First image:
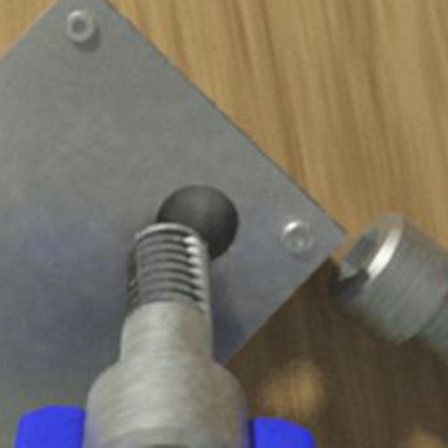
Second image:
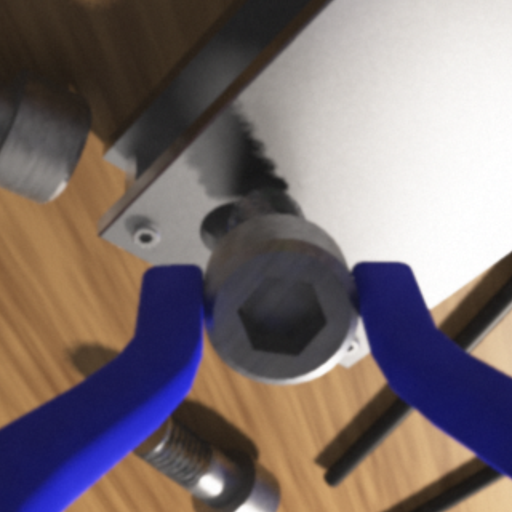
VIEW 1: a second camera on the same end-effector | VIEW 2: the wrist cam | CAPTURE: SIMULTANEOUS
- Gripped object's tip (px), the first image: [168, 254]
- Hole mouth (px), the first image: [197, 227]
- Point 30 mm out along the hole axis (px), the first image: [208, 279]
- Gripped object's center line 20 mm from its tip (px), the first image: [167, 360]
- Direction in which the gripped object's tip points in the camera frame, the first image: [0.01, -0.46, 0.89]
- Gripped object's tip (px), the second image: [266, 224]
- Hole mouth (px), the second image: [239, 230]
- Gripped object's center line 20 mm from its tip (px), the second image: [273, 265]
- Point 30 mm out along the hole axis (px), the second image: [249, 381]
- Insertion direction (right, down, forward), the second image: [-0.04, -0.74, 0.67]
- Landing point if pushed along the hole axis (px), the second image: [265, 212]
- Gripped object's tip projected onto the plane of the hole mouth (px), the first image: [168, 250]
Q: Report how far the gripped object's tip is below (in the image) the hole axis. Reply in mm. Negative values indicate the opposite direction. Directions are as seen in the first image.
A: 3.4
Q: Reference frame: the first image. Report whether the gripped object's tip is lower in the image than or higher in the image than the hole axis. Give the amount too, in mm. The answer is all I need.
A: 3.4 mm lower
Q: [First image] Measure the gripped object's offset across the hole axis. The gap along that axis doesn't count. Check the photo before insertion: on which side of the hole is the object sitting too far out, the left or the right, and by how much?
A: The left, 4.3 mm
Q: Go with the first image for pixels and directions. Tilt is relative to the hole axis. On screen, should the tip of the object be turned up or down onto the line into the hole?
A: down
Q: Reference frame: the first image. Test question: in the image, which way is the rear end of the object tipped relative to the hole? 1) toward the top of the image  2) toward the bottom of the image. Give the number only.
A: 2
